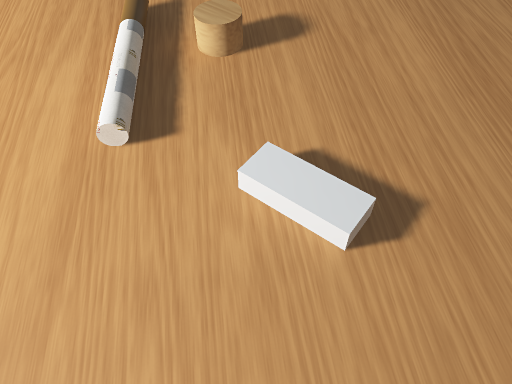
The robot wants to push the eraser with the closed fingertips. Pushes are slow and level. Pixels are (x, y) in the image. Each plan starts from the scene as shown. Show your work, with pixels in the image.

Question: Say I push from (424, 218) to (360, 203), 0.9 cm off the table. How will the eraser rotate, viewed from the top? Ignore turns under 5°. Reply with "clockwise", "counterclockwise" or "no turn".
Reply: Center of mass: (303, 192)
The line of the push goes through the center of mass.
That leaves almost no lever to turn it.
Answer: no turn

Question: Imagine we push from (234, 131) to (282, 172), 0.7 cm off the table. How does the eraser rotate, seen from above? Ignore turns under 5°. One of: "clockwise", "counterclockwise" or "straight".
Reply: Center of mass: (303, 192)
The line of the push goes through the center of mass.
That leaves almost no lever to turn it.
Answer: straight
